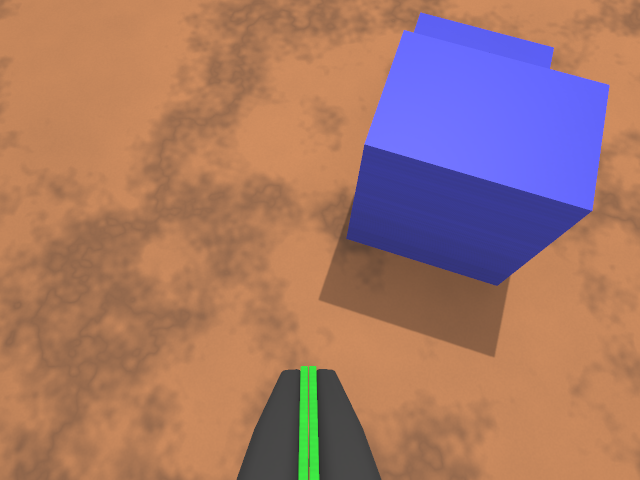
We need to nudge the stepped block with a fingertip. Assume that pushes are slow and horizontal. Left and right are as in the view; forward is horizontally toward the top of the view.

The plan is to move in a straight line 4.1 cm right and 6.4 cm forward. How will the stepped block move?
It slides along with almost no turn.

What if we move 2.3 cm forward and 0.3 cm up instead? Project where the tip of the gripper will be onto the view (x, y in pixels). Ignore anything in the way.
[309, 287]

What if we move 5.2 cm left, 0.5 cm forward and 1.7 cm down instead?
[114, 369]
